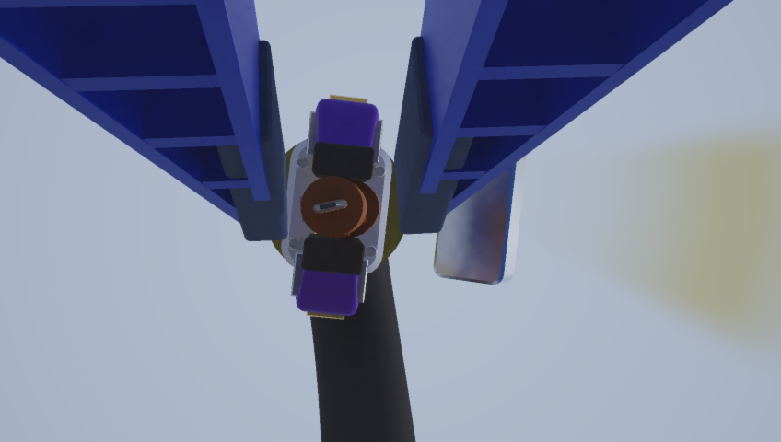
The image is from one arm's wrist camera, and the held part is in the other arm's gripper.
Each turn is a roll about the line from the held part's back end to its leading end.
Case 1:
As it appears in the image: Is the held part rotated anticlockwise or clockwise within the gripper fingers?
Anticlockwise

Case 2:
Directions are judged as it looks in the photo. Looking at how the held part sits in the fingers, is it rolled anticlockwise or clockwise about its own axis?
Anticlockwise

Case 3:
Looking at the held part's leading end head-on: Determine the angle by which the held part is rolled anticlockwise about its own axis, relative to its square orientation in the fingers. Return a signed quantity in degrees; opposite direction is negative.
+17.7

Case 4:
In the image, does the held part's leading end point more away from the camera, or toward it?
Toward

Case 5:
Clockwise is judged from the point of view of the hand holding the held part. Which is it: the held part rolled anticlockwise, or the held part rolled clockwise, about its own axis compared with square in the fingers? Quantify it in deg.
17.7° clockwise
